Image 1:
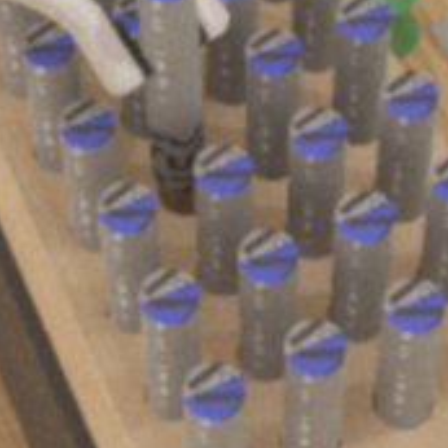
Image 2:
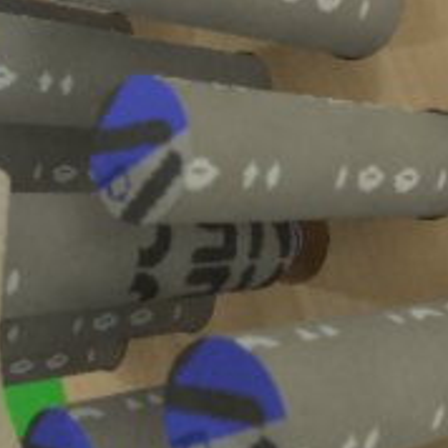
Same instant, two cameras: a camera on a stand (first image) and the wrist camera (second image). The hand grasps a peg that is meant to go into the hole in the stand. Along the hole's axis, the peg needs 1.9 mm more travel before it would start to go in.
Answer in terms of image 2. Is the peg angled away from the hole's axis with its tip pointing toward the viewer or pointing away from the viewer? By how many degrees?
1° away

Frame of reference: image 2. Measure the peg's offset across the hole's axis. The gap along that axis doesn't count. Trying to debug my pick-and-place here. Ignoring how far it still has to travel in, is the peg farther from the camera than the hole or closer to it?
Closer
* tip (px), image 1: (179, 185)
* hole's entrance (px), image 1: (185, 191)
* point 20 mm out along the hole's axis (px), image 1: (184, 150)
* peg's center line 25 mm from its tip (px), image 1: (176, 134)
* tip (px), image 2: (288, 239)
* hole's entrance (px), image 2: (288, 236)
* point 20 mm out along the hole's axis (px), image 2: (193, 241)
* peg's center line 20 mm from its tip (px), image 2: (191, 244)
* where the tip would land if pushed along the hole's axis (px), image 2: (297, 239)
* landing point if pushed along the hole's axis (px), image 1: (179, 189)
